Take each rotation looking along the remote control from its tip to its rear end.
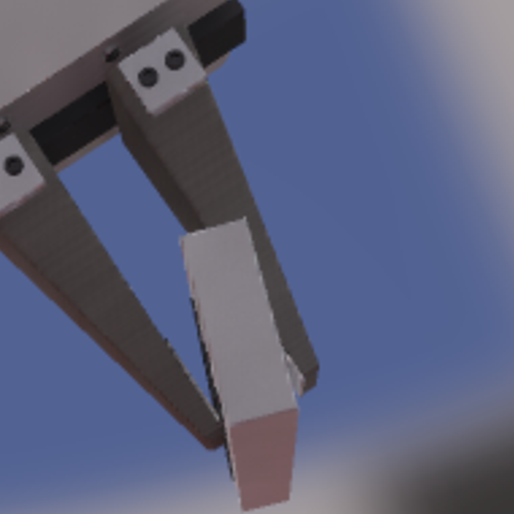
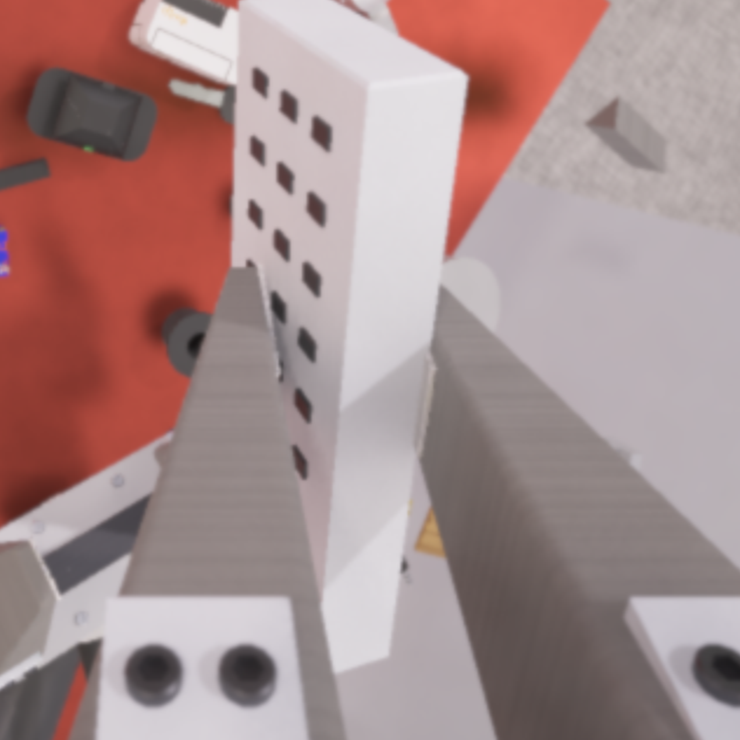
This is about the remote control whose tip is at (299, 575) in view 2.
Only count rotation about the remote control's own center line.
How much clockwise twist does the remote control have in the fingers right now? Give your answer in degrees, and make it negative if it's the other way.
18.4
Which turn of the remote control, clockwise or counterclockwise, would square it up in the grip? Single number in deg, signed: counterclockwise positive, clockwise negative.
18.4
